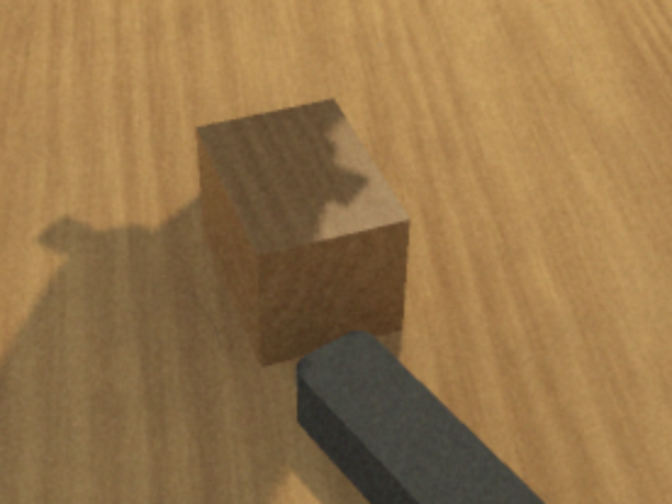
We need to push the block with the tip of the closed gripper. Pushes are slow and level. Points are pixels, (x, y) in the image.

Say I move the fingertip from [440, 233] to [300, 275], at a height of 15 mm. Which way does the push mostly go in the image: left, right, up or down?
left

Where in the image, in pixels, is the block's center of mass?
[298, 228]

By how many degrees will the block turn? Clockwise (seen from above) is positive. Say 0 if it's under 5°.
45
